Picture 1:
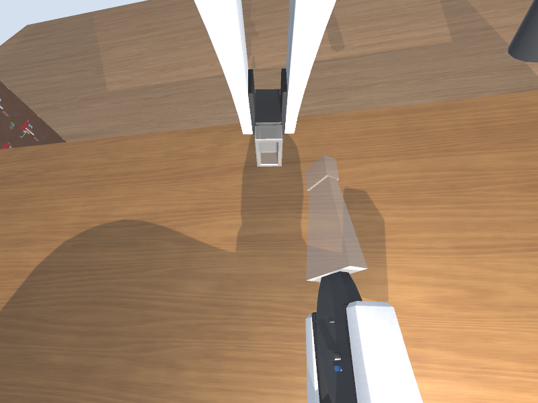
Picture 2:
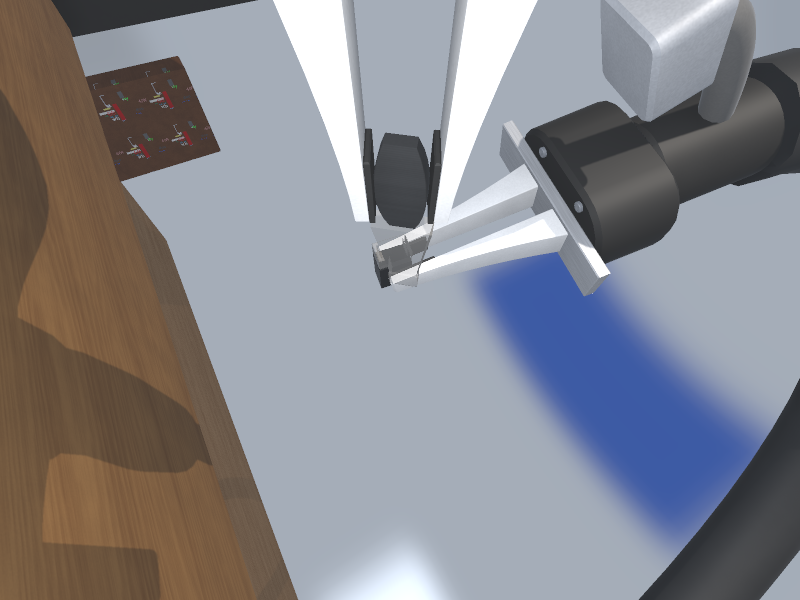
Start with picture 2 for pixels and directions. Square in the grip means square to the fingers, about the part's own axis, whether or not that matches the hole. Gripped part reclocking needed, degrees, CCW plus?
+9°
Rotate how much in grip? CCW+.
+9°
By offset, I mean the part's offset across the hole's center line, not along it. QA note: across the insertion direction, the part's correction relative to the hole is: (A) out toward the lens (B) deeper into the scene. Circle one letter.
B
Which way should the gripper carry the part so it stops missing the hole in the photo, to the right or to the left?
It should carry it to the left.
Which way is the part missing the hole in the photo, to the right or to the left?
It's missing it to the right.
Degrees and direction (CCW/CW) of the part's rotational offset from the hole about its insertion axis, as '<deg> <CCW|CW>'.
30 CW
